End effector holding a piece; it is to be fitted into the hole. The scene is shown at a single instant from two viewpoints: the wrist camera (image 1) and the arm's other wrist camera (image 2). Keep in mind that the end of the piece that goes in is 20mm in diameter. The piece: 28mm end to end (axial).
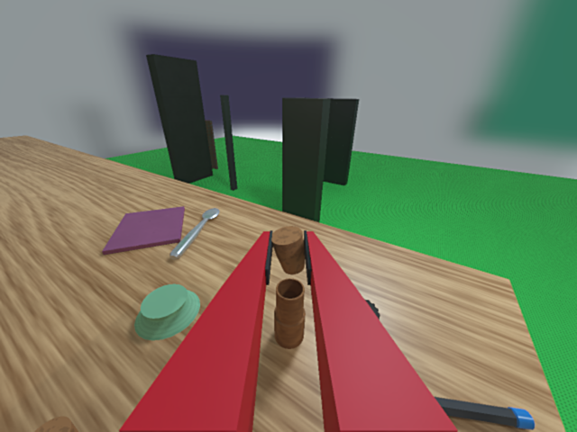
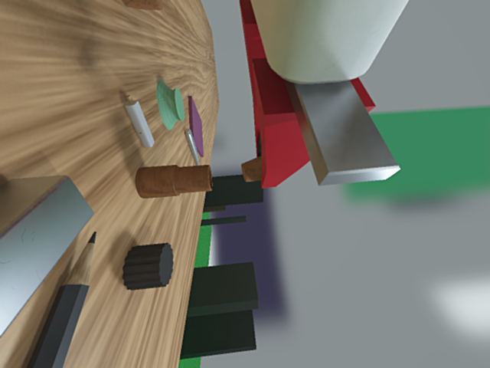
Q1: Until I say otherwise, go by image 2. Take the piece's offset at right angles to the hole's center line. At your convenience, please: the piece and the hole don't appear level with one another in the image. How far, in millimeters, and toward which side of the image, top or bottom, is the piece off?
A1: Toward the top, 1.9 mm
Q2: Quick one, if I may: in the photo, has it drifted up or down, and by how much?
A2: Up, 1.9 mm
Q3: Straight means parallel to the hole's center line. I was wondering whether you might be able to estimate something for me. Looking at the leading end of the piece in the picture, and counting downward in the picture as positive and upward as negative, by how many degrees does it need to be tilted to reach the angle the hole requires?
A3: -10°
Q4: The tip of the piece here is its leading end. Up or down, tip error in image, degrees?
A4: Down 10°
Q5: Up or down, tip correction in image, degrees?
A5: Up 10°
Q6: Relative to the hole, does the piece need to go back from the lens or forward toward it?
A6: Back from the lens, 7.6 mm.
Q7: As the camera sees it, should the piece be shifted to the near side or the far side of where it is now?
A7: the far side
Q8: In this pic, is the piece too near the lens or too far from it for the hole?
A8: Too near
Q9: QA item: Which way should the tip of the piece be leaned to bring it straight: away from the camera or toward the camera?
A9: The tip should be leaned 5° away from the camera.
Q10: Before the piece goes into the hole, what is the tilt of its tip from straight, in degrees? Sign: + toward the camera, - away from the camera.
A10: +5°
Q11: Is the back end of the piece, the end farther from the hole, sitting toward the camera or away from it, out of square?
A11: Away from it
